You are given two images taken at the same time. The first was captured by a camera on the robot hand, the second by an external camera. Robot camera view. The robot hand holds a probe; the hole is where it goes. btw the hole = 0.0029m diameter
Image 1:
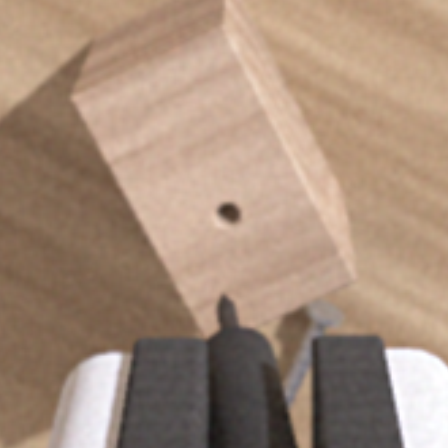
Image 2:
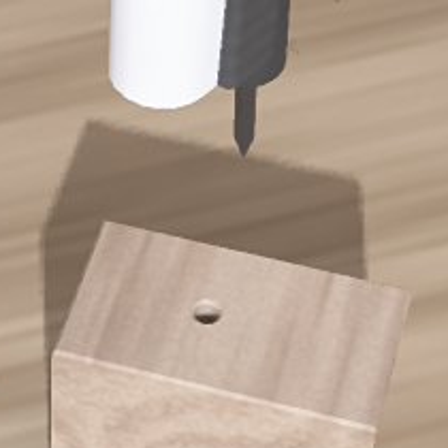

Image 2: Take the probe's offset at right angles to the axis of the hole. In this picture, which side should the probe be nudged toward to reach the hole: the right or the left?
It should be nudged toward the left.

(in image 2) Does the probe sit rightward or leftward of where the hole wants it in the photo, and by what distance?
Rightward, 2.0 mm

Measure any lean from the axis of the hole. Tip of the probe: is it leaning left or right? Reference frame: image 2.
Right.

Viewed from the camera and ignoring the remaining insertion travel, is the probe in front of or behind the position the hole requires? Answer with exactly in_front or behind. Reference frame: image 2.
in_front

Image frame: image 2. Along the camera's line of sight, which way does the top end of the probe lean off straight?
Toward the camera
